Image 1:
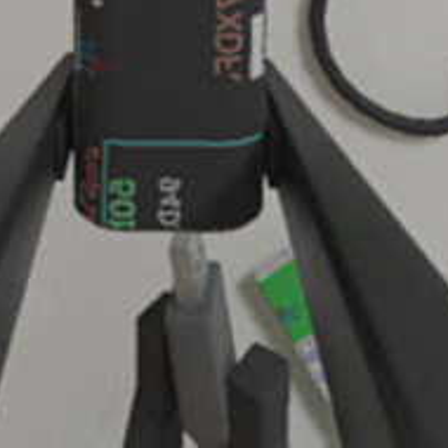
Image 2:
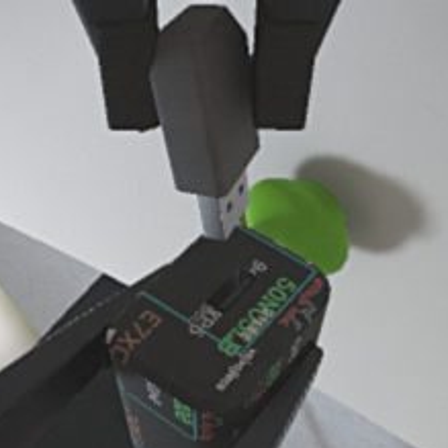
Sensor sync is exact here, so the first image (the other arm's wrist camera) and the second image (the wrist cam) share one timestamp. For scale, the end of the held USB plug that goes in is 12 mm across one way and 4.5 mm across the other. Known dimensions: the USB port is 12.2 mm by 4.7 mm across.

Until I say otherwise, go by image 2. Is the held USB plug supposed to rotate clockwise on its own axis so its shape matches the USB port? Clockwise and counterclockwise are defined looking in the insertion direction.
Yes
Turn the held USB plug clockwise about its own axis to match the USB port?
Yes
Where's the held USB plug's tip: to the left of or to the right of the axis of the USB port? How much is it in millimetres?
Left, 2 mm
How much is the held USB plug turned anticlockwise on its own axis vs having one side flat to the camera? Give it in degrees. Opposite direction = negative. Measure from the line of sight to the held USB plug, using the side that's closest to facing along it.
-29
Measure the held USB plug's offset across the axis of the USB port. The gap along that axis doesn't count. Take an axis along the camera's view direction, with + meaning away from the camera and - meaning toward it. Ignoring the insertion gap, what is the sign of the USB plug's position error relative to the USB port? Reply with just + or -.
+
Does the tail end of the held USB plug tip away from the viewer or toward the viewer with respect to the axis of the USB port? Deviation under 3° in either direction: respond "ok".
Away
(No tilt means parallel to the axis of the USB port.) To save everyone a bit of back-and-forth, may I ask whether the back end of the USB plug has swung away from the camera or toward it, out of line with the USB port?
Away
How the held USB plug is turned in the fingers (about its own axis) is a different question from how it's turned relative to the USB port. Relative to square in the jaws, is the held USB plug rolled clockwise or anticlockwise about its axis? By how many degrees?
Clockwise, 25°
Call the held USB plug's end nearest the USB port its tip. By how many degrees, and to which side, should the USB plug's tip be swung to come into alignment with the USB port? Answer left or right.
8 degrees, left
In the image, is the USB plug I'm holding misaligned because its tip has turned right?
Yes
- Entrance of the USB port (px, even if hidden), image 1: [167, 155]
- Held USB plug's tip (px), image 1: [184, 229]
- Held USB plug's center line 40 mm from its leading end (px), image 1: [216, 419]
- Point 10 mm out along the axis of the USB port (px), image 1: [167, 204]
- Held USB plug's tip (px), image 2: [227, 219]
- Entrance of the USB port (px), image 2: [232, 289]
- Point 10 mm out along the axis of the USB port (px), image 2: [234, 258]
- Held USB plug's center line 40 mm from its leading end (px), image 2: [194, 24]
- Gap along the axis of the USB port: 17 mm
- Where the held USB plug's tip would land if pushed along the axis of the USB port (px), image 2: [225, 273]
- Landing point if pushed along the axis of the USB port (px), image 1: [184, 149]
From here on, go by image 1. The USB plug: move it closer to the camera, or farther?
Closer
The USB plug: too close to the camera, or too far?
Too far
